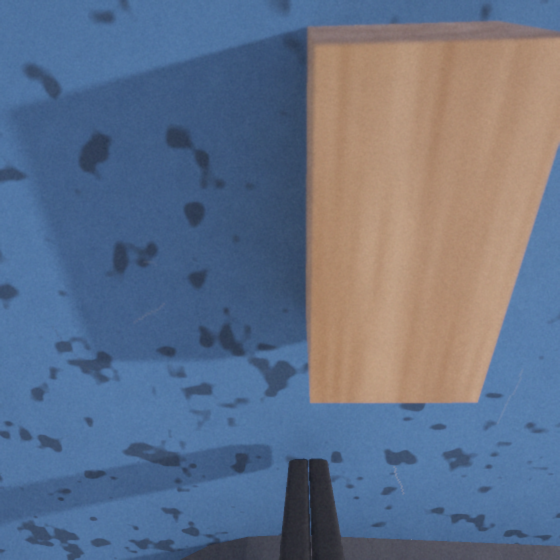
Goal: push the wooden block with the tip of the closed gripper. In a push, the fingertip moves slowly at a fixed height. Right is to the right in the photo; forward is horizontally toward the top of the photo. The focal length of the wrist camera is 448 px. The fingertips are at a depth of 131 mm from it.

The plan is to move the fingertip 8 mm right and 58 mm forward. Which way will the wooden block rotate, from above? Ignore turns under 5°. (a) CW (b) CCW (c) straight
c
